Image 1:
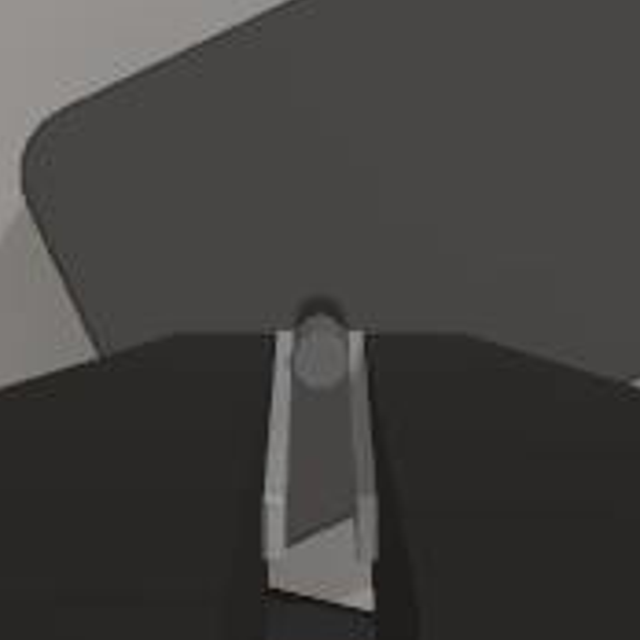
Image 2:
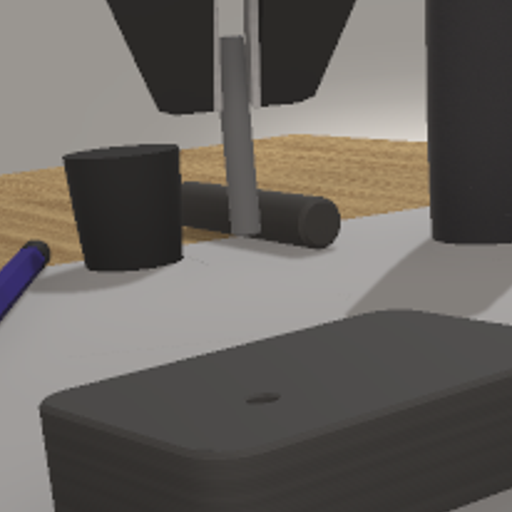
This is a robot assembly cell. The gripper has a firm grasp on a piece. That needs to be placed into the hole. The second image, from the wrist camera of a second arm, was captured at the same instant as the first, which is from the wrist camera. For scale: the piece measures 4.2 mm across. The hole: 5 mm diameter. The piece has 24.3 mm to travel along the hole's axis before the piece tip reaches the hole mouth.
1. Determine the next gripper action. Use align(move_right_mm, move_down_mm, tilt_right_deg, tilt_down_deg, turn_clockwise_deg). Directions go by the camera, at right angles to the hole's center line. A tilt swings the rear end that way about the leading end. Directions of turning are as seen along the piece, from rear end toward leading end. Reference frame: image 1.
align(0.0, -0.1, 0, 0, 0)
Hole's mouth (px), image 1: (319, 322)
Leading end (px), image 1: (319, 338)
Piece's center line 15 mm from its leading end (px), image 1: (319, 350)
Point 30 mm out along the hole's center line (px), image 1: (319, 341)
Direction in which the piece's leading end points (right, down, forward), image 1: [0.00, 0.02, 1.00]
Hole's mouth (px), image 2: (261, 398)
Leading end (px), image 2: (246, 233)
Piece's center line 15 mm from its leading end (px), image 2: (236, 124)
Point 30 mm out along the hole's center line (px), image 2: (242, 192)
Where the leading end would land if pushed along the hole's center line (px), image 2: (261, 398)
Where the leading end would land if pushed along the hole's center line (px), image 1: (319, 323)
